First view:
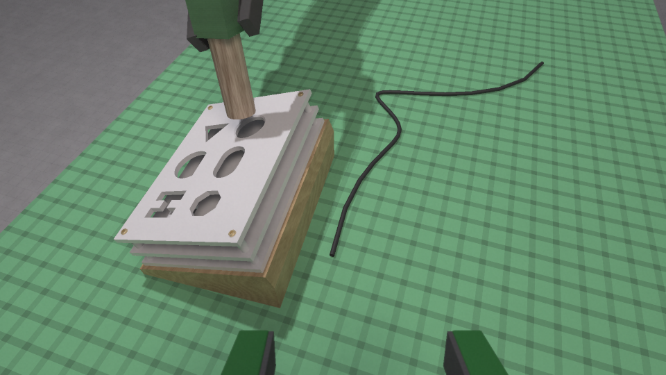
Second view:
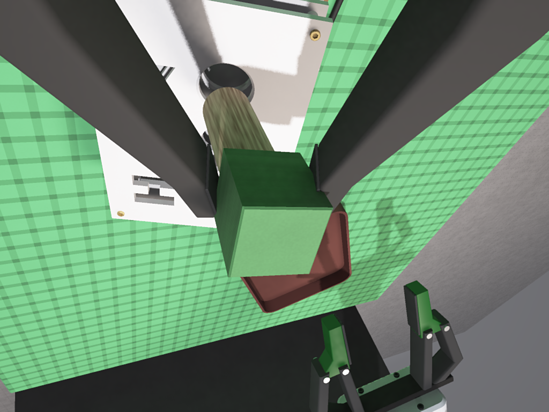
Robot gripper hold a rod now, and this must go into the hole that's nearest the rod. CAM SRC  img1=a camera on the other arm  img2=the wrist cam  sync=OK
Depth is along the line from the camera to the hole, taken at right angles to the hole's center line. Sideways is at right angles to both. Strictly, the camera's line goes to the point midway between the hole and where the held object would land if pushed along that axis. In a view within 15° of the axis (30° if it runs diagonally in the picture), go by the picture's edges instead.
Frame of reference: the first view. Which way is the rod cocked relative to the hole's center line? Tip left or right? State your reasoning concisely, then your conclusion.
Tip at (241, 112)
50 mm back along its center line: (223, 36)
If it were straight, that would be at (200, 46)
The difference has a component of 25.1 px right
At about 1.68 px/mm, that's 25.1 / 1.68 = 14.9 mm
Its back end leans asin(14.9 / 50) = 17° that way, so its tip points left
Answer: left
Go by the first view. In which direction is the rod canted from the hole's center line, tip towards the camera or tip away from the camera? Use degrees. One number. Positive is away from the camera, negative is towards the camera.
-2
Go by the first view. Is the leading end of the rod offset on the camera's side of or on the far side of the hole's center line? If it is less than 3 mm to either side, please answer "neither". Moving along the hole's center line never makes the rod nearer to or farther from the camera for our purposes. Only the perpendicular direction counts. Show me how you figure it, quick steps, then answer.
The first view: tip at (241, 112), hole at (249, 126)
The second view: tip at (226, 110), hole at (225, 88)
Let g be the gap along the axis, d the offset away from the first view's camera, and s the offset to the right in the first view
s ≈ 0.1 mm
In the first view it looks 10.2 mm out along the axis: 0.87 g + 0.49 d = 10.2
In the second view it looks 8.3 mm out along the axis: 0.56 g - 0.63 d - 0.54 s = 8.3
Solving: g = 12.8 mm, d = -1.9 mm
Answer: neither
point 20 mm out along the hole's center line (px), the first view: (235, 103)
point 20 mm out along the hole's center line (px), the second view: (222, 118)
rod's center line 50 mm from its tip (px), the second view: (253, 178)
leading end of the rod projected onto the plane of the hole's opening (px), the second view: (228, 92)
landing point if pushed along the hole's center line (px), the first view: (250, 127)
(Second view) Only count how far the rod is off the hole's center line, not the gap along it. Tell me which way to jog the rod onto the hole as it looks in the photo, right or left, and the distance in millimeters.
Left, 1.3 millimeters
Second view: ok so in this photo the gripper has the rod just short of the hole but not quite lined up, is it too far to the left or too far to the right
too far to the right
